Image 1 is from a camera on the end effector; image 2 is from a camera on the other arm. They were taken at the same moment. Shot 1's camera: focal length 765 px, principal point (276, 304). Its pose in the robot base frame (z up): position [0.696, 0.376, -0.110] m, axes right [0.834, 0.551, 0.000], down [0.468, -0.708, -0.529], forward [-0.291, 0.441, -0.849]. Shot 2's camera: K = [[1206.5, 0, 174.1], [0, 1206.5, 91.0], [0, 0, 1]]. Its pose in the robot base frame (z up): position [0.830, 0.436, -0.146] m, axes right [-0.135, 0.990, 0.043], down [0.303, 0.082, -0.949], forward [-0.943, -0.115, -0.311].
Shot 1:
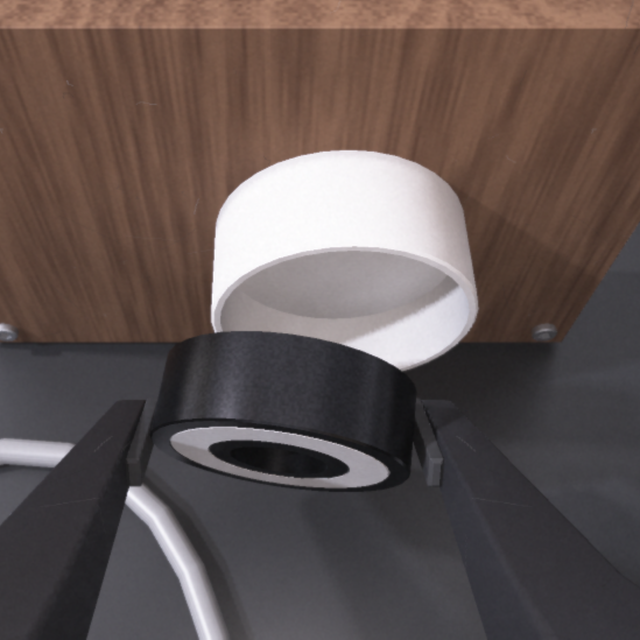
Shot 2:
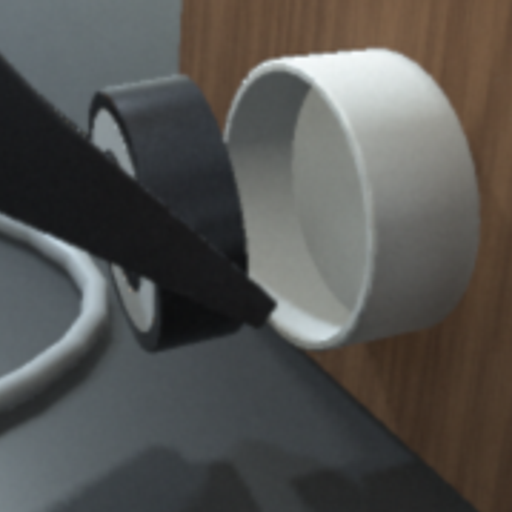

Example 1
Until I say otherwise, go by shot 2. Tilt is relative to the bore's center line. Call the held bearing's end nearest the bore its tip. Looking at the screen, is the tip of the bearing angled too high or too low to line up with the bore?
Too high
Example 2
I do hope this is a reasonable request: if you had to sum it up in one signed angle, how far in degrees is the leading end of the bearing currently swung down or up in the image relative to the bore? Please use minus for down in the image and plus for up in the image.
+2.7°
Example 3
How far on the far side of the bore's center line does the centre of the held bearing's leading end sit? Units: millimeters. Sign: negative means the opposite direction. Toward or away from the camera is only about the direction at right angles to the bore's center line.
8
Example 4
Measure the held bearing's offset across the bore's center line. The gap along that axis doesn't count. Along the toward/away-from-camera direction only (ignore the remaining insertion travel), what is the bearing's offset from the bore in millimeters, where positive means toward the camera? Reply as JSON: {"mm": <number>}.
{"mm": -8}
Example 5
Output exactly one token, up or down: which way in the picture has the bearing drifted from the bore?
up
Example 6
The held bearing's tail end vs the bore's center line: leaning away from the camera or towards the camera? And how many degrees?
away, 10.8°
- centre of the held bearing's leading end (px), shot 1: (290, 381)
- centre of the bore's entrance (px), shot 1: (343, 323)
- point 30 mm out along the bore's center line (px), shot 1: (353, 511)
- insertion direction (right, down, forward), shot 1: [0.00, -0.85, 0.53]
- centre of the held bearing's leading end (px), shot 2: (202, 204)
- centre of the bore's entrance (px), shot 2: (288, 205)
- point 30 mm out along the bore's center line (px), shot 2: (92, 236)
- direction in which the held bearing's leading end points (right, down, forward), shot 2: [0.95, -0.17, 0.25]
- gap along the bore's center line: 9 mm
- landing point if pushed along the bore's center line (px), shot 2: (258, 195)
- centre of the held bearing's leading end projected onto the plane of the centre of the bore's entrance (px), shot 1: (289, 329)
